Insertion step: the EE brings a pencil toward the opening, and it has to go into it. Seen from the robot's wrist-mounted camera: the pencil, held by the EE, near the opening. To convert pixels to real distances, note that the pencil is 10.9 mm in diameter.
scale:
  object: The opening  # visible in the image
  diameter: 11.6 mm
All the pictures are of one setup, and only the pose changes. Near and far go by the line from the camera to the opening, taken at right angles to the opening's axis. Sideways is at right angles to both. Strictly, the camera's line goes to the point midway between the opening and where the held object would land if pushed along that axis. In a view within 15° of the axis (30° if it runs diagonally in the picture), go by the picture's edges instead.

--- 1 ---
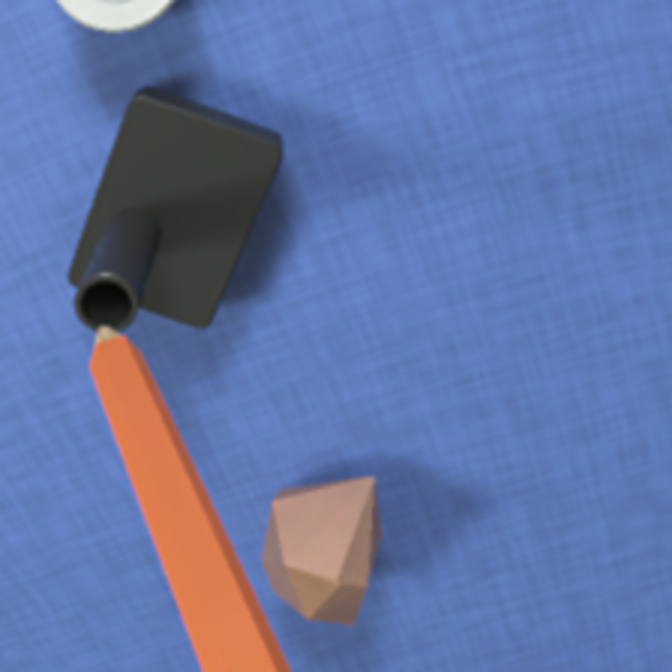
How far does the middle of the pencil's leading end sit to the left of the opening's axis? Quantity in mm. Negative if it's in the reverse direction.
-0.8
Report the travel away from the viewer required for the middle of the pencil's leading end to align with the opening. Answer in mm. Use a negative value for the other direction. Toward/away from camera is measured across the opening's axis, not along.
-1.8
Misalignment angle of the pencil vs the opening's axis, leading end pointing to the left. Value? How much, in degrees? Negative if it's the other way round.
17

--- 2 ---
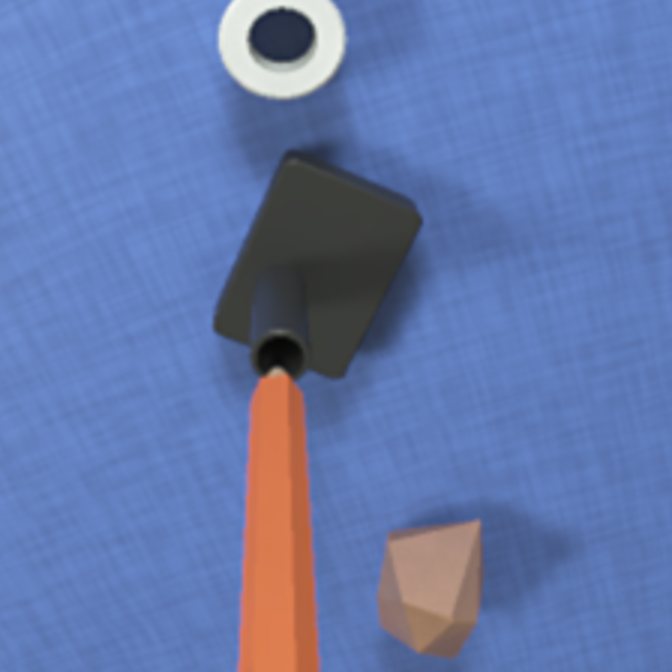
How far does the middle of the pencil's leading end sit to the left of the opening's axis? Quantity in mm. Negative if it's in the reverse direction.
0.7
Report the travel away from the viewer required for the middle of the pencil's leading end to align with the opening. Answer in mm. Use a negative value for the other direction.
4.2
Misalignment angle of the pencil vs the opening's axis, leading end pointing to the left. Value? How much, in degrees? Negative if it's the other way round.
0

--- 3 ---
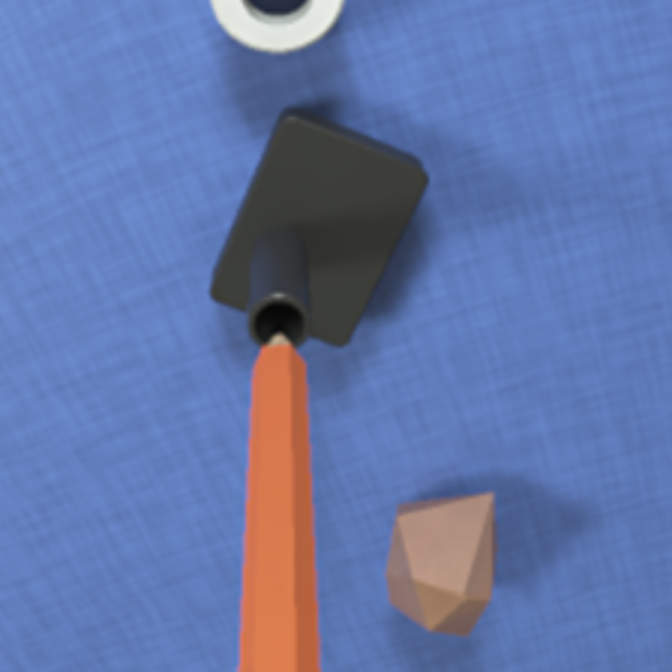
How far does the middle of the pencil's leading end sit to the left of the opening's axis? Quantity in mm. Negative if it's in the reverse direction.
0.0
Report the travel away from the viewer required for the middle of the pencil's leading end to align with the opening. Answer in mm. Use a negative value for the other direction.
0.0
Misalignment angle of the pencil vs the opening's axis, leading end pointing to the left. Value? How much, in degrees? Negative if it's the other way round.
0

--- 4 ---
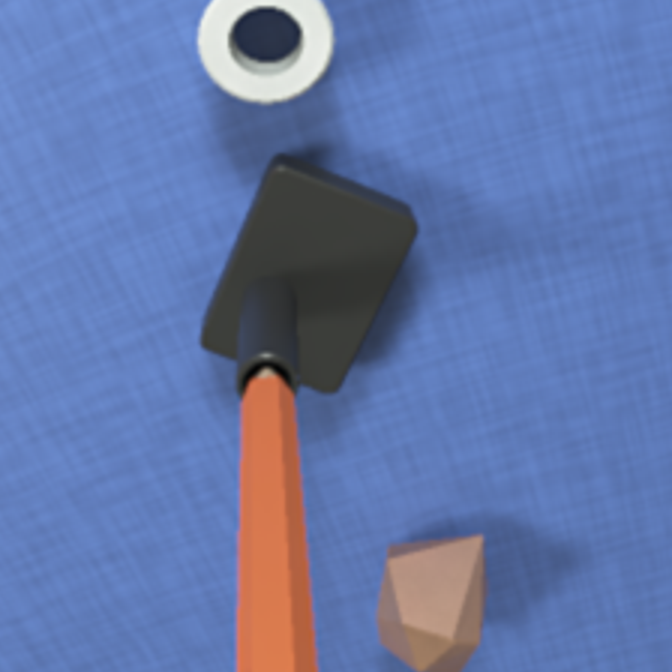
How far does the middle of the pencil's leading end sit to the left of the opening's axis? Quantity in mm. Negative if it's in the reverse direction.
0.1
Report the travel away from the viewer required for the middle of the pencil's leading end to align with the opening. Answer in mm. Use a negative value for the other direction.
3.9
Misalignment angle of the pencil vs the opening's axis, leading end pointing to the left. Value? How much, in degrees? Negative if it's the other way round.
1

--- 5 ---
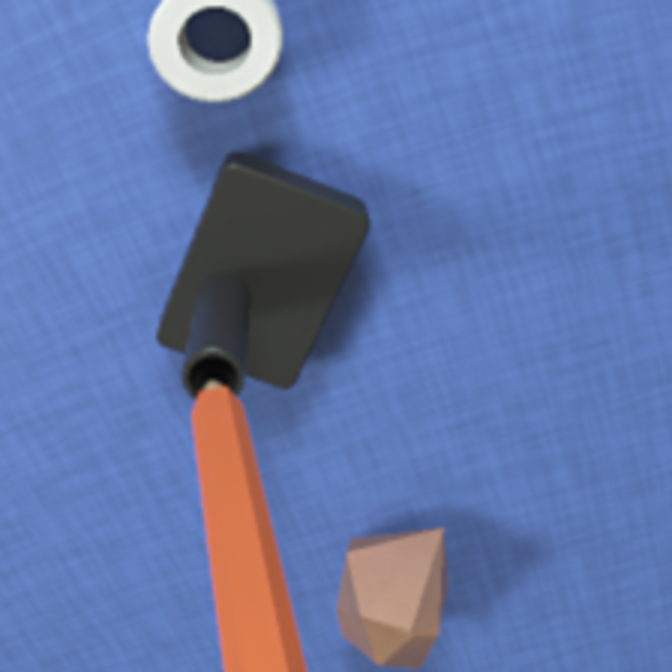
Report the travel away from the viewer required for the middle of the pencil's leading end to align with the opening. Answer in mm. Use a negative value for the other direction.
1.5
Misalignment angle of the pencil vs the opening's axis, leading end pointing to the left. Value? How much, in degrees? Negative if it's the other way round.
6

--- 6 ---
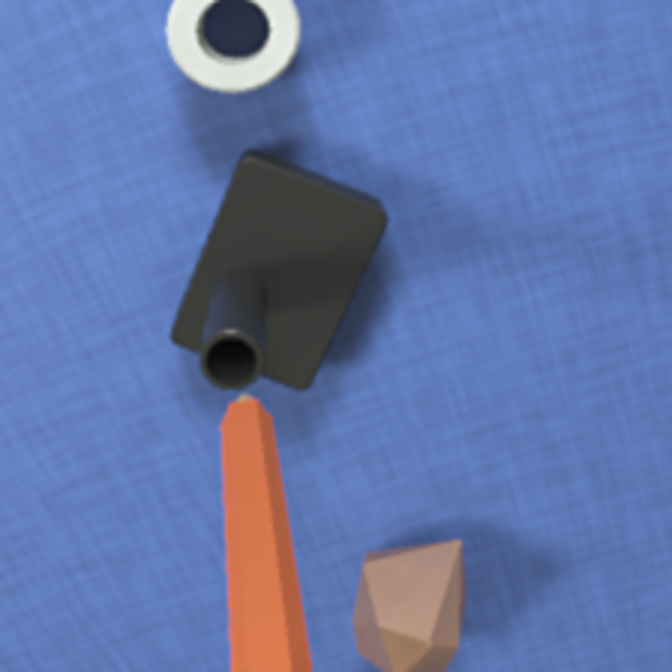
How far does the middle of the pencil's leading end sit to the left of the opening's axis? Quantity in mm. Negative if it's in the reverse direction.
-3.5
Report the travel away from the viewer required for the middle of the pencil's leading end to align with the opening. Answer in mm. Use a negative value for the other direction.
-7.6
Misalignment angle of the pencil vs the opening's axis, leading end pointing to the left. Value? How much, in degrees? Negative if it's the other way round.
3

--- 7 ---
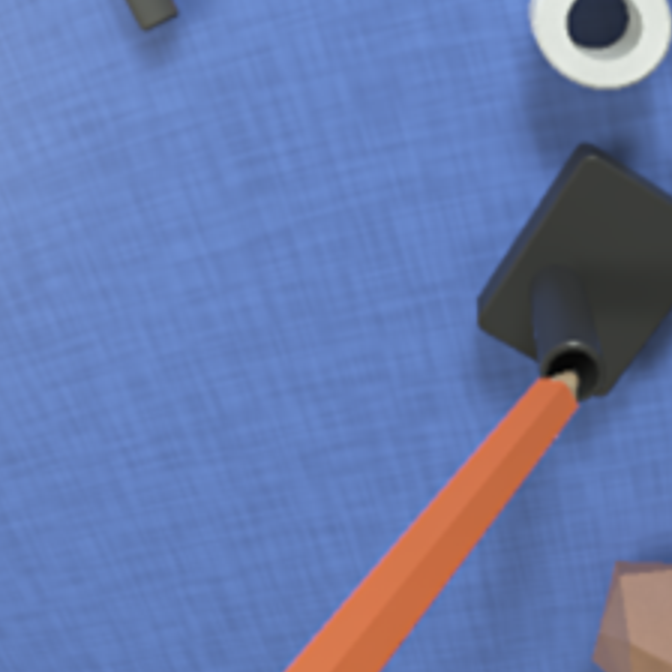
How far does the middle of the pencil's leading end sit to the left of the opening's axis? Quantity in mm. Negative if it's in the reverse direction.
-0.5
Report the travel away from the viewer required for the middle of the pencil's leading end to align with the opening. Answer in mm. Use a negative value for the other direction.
1.3
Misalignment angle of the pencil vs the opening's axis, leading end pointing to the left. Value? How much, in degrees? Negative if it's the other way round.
-19

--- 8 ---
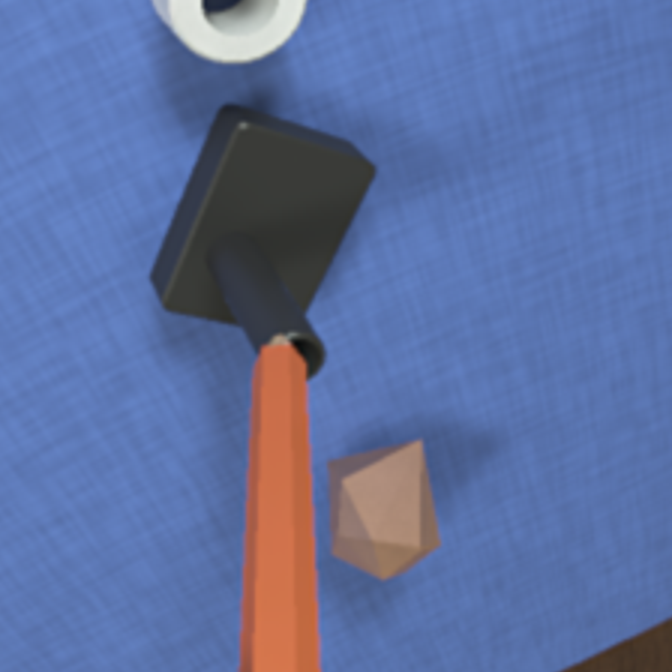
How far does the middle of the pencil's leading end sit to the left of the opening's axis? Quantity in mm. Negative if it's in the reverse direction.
0.2
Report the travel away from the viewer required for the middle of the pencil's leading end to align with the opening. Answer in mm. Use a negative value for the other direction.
9.1
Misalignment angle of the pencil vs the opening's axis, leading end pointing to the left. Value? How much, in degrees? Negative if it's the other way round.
-11
